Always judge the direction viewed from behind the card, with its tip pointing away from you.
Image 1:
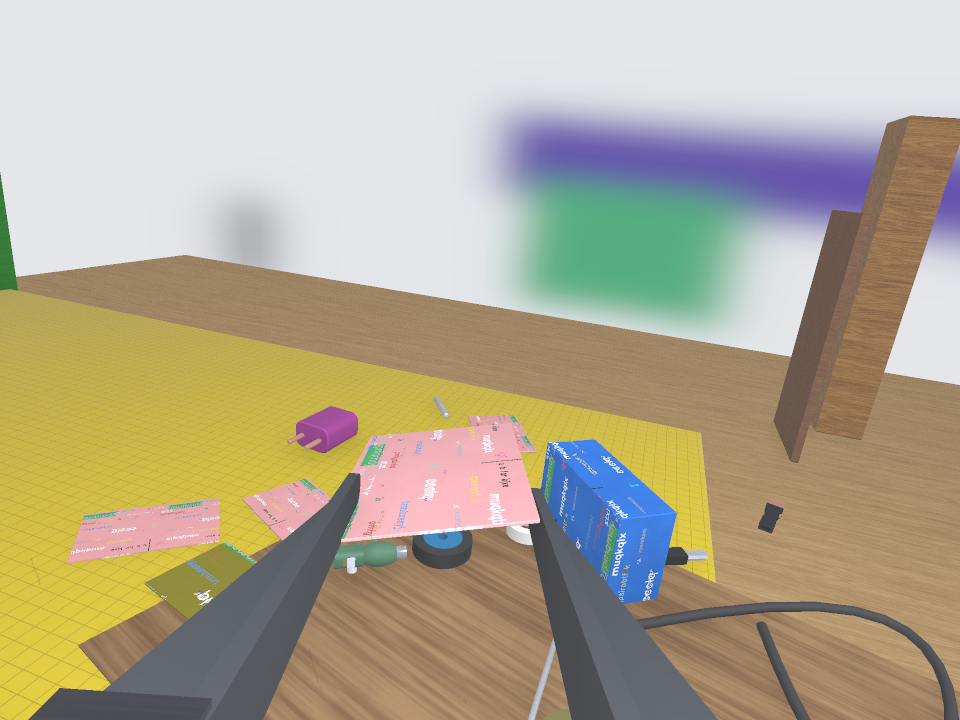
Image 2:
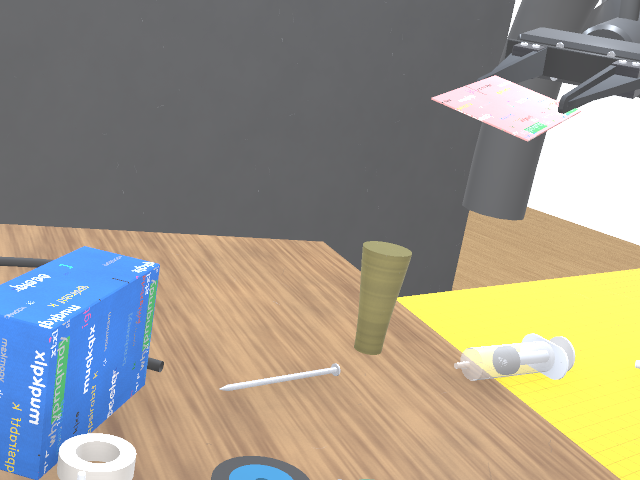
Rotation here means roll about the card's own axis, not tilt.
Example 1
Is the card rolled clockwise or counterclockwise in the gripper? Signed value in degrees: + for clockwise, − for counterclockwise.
-11
